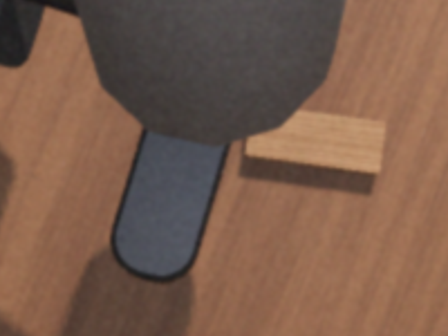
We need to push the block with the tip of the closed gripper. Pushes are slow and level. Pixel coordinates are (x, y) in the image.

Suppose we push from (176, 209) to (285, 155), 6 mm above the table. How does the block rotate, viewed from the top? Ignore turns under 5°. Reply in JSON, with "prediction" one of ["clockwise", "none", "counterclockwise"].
{"prediction": "clockwise"}
